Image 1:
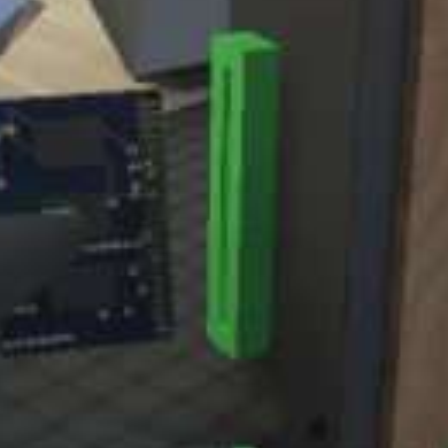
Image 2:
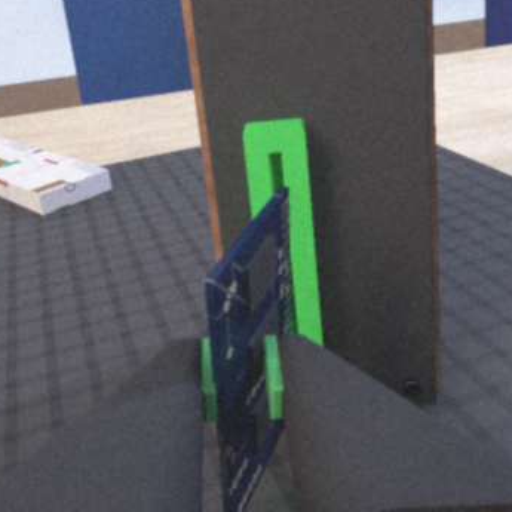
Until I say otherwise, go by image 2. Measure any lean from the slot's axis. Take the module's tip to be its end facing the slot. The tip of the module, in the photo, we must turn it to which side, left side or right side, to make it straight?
left
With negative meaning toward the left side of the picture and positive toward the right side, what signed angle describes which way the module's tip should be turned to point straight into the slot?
-20°
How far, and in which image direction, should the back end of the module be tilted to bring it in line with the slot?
20° to the right
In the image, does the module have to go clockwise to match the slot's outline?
No.
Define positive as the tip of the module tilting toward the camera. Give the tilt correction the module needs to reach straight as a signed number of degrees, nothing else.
-5
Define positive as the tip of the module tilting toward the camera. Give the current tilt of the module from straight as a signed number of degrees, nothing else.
5
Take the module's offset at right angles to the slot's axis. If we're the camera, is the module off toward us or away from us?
away from us
